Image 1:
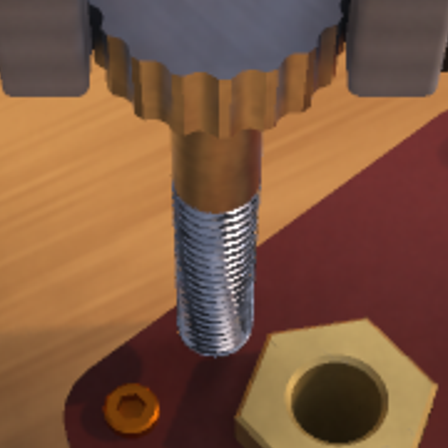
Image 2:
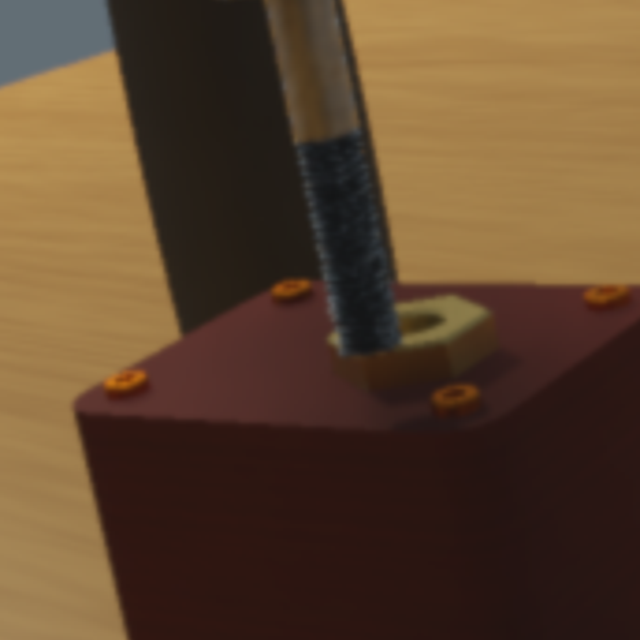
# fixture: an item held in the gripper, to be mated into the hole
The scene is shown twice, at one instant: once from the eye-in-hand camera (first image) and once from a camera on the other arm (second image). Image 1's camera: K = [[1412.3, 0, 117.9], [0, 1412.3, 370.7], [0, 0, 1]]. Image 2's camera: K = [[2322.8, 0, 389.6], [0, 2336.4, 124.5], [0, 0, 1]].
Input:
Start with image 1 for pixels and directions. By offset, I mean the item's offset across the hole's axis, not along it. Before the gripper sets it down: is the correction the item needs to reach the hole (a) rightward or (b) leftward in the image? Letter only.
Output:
a
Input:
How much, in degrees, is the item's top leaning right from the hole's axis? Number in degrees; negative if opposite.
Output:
1
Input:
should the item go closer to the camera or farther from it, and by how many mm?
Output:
closer to the camera, 5 mm
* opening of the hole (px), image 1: (336, 399)
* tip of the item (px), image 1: (214, 326)
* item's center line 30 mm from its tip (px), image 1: (217, 77)
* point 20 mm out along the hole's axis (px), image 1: (358, 260)
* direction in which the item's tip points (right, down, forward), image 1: [0.05, 0.46, 0.88]
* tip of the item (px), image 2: (371, 348)
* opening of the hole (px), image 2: (408, 322)
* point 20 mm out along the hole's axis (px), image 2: (367, 115)
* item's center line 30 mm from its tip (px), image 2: (303, 19)
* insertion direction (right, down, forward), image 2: [0.19, 0.96, 0.21]
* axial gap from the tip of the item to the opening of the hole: 1 mm
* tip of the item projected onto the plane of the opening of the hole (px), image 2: (374, 364)
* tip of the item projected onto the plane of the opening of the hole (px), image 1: (214, 335)
